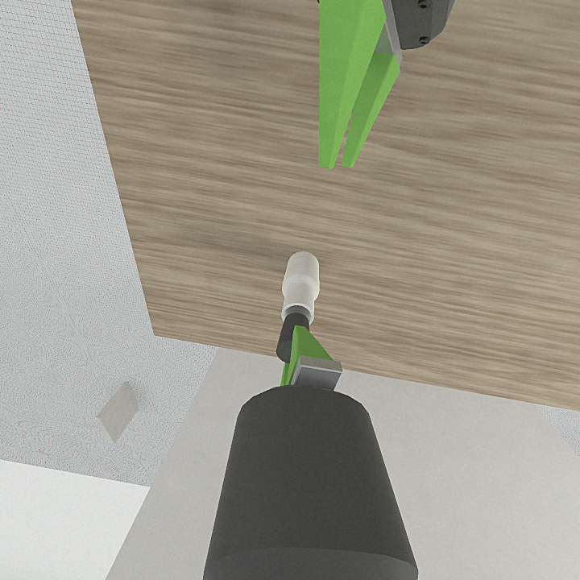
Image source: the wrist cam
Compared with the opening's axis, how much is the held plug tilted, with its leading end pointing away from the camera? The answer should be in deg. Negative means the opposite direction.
0
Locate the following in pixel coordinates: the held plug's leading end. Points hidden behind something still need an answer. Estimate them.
(296, 322)
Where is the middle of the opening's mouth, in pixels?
(297, 316)
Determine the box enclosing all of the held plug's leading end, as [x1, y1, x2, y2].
[284, 312, 309, 332]
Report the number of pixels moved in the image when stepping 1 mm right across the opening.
1.2
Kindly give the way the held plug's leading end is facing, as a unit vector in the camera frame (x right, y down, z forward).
[0.10, -0.53, 0.84]
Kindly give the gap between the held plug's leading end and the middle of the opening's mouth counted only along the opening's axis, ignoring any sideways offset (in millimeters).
8 mm
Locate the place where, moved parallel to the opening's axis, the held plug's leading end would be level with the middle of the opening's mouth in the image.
(297, 316)
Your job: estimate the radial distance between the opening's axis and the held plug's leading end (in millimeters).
0 mm
